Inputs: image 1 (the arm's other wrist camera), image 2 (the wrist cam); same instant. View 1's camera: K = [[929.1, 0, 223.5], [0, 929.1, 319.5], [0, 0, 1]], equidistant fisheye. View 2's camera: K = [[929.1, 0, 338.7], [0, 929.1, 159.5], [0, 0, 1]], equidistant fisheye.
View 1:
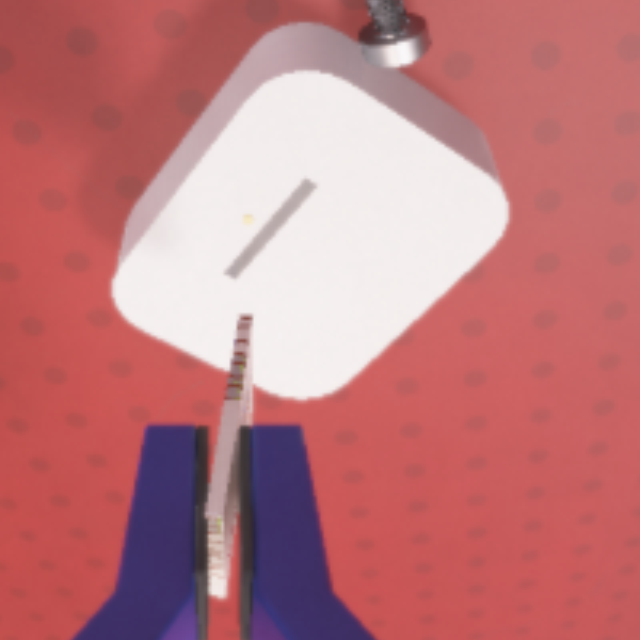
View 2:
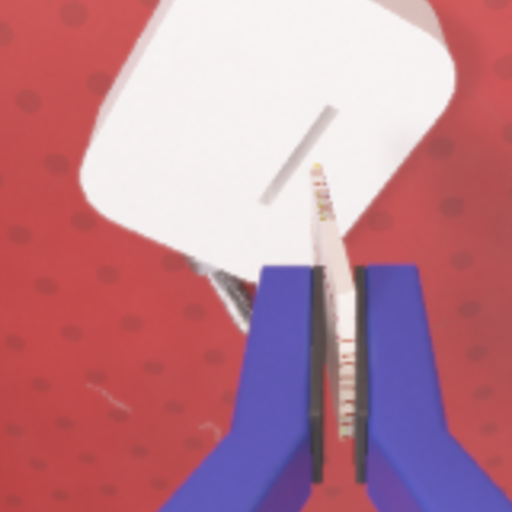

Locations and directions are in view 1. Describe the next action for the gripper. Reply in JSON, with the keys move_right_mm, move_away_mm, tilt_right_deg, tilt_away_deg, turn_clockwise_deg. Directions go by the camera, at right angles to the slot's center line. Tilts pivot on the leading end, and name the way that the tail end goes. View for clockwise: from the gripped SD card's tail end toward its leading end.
{"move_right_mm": 2.8, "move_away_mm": -4.1, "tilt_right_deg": 5, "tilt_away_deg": -7, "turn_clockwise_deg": 33}
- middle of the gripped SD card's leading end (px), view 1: (246, 366)
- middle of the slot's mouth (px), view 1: (269, 230)
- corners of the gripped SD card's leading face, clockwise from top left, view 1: (238, 312), (254, 313), (252, 413), (238, 411)
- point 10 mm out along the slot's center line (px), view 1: (267, 268)
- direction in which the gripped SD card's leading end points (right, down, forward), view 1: [0.13, -0.75, 0.65]
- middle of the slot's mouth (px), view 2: (297, 157)
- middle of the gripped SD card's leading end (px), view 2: (317, 236)
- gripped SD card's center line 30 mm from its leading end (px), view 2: (345, 361)
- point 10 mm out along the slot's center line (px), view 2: (298, 190)
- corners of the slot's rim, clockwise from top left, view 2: (327, 103), (340, 110), (269, 207), (256, 201)
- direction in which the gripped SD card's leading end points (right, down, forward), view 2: [-0.13, -0.46, 0.88]
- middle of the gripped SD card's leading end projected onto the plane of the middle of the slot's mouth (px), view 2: (312, 137)
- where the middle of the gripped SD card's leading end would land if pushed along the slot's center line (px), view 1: (251, 249)
